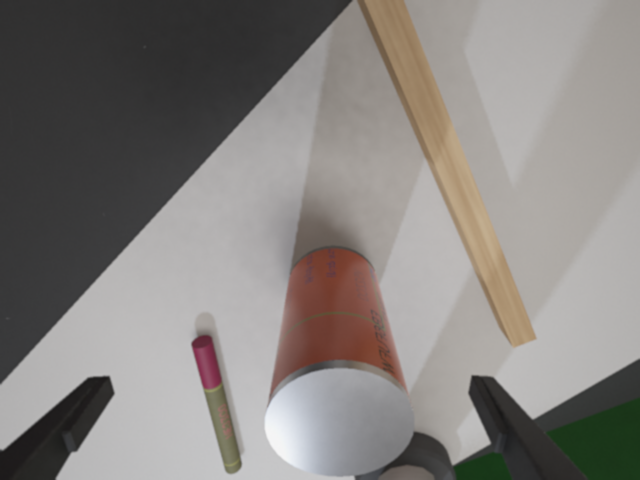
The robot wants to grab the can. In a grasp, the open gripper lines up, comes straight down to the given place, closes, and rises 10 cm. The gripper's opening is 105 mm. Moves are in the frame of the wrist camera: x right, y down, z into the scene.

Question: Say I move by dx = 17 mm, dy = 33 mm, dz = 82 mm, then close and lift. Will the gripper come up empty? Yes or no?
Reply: No
